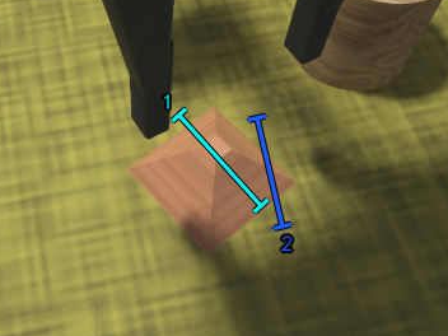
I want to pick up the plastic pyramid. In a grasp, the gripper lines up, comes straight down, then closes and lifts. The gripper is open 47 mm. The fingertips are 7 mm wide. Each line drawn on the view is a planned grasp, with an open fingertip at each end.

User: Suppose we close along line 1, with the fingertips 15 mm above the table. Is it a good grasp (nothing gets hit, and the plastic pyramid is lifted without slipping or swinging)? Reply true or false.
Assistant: false
